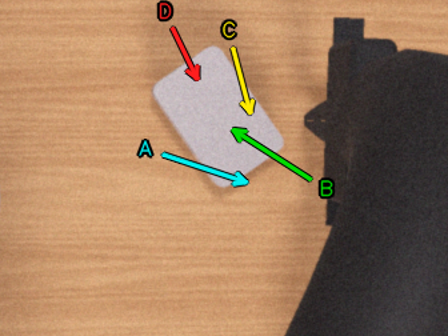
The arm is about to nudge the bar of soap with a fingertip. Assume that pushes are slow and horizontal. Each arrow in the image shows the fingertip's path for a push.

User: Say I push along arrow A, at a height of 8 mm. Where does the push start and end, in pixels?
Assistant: From [163, 154] to [245, 182]

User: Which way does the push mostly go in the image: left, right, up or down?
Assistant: right

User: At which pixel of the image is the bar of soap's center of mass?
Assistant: [216, 116]

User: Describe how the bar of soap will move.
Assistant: It slides, and turns counterclockwise by about 20° (seen from above).
